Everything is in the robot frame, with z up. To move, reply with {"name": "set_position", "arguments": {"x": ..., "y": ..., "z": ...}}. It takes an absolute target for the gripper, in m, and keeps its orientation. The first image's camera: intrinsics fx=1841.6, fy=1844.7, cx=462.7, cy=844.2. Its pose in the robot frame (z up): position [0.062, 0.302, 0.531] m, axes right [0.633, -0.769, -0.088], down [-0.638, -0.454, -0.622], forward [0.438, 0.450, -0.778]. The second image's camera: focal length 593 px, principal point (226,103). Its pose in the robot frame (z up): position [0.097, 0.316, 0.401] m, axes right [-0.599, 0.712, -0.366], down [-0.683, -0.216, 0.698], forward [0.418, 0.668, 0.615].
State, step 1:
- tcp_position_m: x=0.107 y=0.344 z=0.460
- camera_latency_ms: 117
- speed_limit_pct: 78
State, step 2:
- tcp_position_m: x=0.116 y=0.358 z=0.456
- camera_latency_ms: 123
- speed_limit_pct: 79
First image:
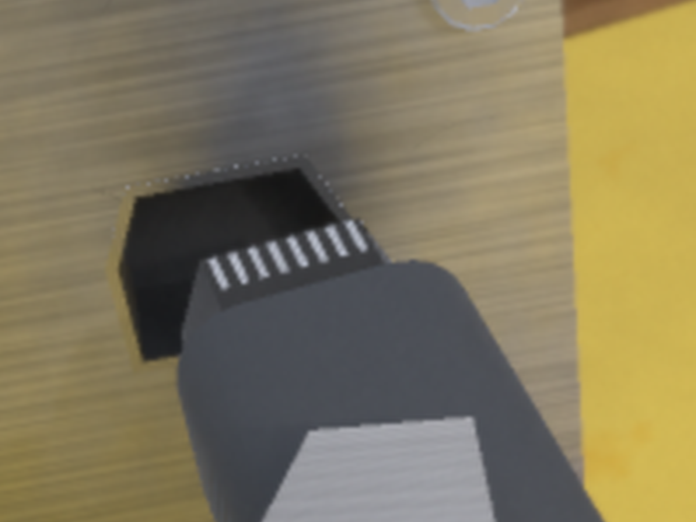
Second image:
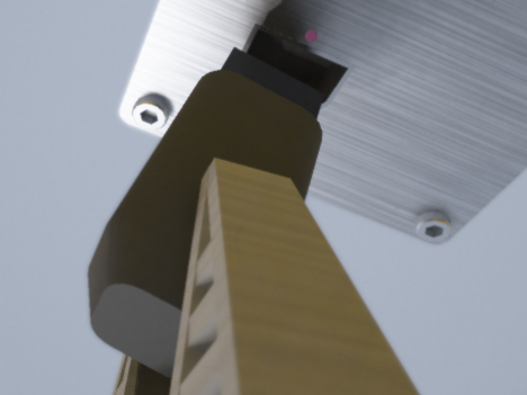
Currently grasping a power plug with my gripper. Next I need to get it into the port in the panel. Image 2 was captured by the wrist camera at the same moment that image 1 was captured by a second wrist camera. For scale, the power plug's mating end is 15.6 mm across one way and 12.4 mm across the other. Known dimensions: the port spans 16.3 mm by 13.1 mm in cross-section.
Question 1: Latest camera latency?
123 ms
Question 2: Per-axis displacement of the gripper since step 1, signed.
x=0.009 y=0.014 z=-0.004
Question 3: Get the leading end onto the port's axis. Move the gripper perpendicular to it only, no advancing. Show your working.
Now at x=0.116 y=0.358 z=0.456
Move by x=-0.003 y=0.002 z=0.000
x: 0.116 - 0.003 = 0.113
y: 0.358 + 0.002 = 0.360
z: 0.456 + 0.000 = 0.456
=> {"name": "set_position", "arguments": {"x": 0.113, "y": 0.360, "z": 0.456}}
